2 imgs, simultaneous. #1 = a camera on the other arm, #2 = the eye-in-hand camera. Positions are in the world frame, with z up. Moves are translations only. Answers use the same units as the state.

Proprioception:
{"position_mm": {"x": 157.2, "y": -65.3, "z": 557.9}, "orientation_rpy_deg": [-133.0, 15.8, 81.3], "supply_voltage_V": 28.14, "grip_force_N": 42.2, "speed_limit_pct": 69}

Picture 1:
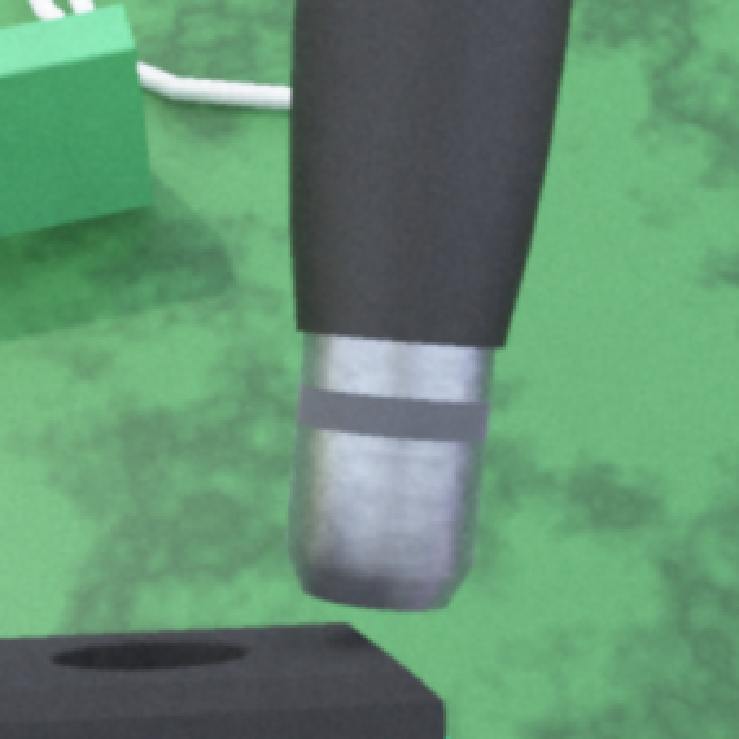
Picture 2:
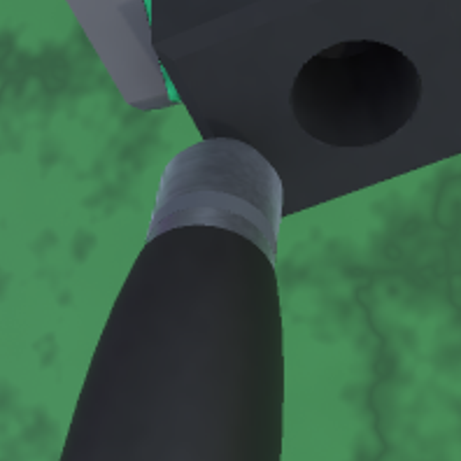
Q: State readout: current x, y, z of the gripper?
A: {"x": 157.2, "y": -65.3, "z": 557.9}
